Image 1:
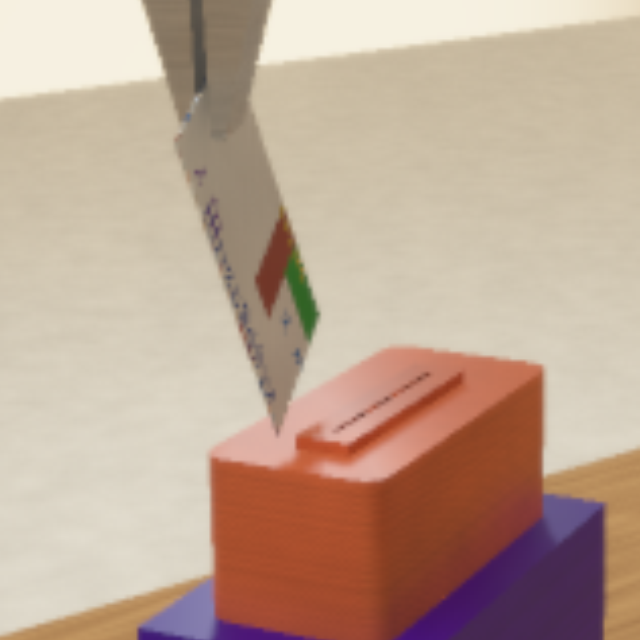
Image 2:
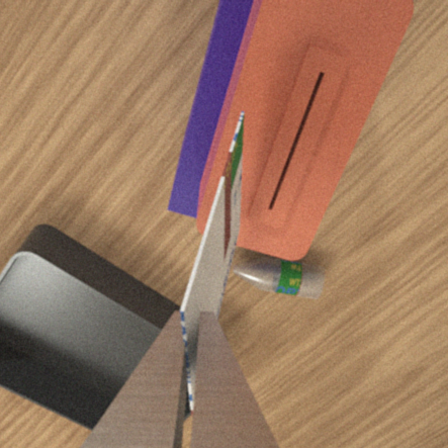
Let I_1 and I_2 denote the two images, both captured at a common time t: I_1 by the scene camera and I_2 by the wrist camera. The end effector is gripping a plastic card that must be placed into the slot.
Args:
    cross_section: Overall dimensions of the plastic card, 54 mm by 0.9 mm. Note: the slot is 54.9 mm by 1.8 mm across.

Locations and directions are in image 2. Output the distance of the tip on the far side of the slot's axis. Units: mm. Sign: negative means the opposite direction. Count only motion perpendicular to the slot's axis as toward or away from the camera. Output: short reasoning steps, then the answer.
Image 2: tip at (240, 176), slot at (294, 146)
Image 1: tip at (299, 373), slot at (383, 401)
Let g be the gap along the axis, d the offset away from image 2's camera, and s the offset to the right in image 2
s ≈ -22.4 mm
In image 2 it looks 1.8 mm out along the axis: 0.31 g + 0.94 d + 0.17 s = 1.8
In image 1 it looks 7.8 mm out along the axis: 0.95 g - 0.31 d + 0.03 s = 7.8
Solving: g = 9.8 mm, d = 2.7 mm
Final answer: 2.7
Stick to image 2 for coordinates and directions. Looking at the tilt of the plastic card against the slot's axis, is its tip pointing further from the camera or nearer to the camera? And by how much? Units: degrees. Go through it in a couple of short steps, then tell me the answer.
Tip at (240, 176)
50 mm back along its center line: (214, 274)
If it were straight, that would be at (245, 235)
The difference has a component of 35.5 px further from the camera
At about 2.92 px/mm, that's 35.5 / 2.92 = 12.2 mm
Its rear end leans asin(12.2 / 50) = 14° that way, so its tip points nearer to the camera
Final answer: 14 degrees nearer
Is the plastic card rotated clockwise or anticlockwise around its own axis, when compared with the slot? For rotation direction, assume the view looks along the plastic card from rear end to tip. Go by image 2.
Anticlockwise
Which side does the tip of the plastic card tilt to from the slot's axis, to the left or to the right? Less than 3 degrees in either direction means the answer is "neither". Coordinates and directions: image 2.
Right
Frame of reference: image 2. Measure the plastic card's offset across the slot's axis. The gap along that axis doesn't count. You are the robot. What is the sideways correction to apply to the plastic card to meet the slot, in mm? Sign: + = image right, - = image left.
+22.4 mm
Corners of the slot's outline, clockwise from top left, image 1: (332, 430), (425, 373), (431, 374), (338, 431)
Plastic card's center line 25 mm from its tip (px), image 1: (272, 294)
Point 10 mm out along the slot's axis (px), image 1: (383, 365)
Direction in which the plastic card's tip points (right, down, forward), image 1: [0.23, 0.83, 0.52]
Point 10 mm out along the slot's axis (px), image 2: (297, 154)
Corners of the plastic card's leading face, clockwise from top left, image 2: (241, 114), (244, 115), (239, 226), (237, 226)
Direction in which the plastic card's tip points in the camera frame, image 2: [0.17, -0.77, 0.61]
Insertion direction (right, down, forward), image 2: [-0.02, -0.55, 0.83]
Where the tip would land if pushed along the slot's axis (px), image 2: (239, 168)
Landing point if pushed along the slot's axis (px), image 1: (300, 408)
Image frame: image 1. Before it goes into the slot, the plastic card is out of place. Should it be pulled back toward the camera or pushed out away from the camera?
Pushed out
